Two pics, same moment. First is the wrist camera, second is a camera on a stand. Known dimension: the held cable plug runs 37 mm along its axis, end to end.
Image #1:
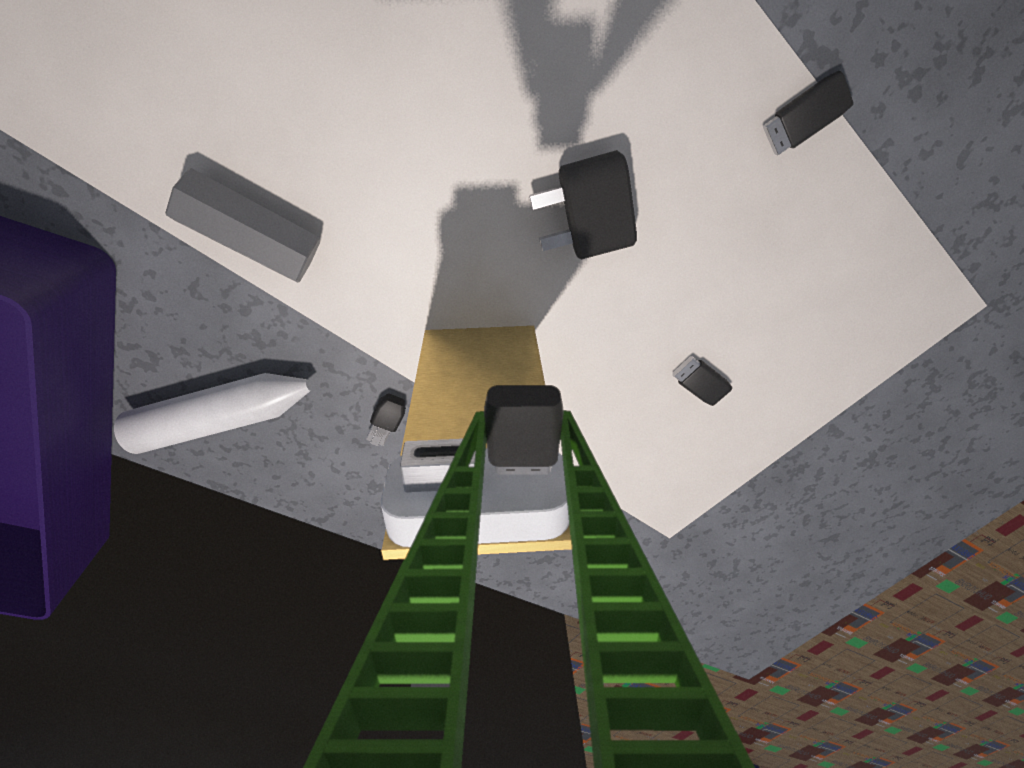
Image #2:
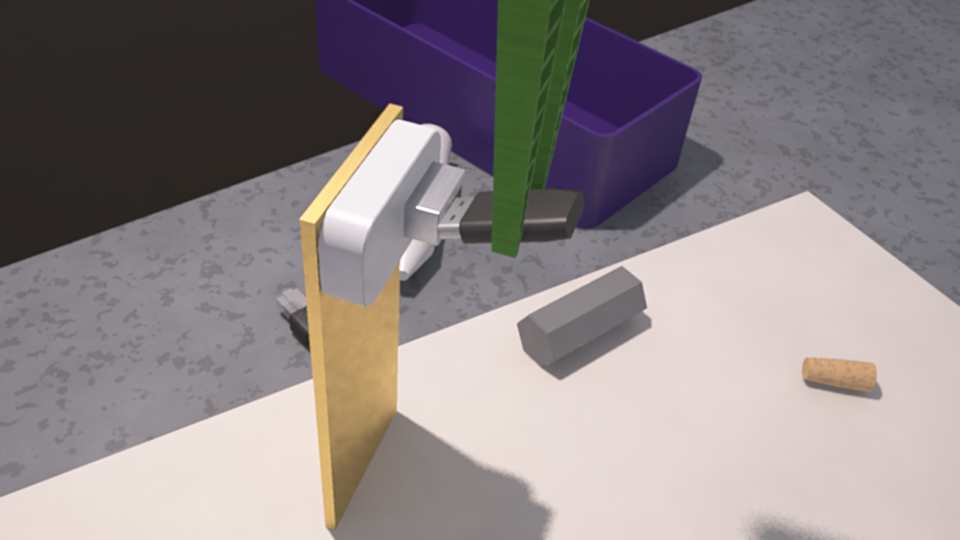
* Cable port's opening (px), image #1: [439, 451]
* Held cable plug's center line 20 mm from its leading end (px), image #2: [514, 215]
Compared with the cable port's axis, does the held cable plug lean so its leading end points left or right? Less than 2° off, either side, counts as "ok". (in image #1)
ok
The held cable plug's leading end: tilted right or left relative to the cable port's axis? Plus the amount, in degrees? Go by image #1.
1° right
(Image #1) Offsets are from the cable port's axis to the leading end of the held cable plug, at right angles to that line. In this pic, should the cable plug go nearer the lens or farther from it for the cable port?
Farther
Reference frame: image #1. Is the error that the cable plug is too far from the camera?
No
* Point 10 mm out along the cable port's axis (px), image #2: [481, 215]
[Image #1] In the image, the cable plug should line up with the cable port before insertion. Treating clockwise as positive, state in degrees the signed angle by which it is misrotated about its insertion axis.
+3°
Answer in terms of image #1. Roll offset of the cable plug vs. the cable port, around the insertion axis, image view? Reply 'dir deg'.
cw 3
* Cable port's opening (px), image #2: [452, 207]
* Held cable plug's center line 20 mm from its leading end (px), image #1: [523, 432]
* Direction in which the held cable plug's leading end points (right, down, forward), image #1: [0.01, 0.60, 0.80]
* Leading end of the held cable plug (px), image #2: [448, 217]
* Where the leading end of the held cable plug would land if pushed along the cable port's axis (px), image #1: [523, 486]
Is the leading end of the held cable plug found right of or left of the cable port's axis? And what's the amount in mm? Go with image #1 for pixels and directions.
25.7 mm right
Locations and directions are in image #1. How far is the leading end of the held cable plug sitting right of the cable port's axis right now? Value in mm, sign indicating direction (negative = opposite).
25.7
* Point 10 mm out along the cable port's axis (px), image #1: [437, 427]
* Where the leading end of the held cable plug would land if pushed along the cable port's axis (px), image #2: [423, 211]
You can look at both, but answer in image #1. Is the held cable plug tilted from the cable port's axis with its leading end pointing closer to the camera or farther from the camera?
Farther
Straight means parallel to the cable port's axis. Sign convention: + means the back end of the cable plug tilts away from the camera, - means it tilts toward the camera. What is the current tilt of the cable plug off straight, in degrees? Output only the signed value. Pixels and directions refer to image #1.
-20
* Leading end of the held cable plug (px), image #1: [522, 468]
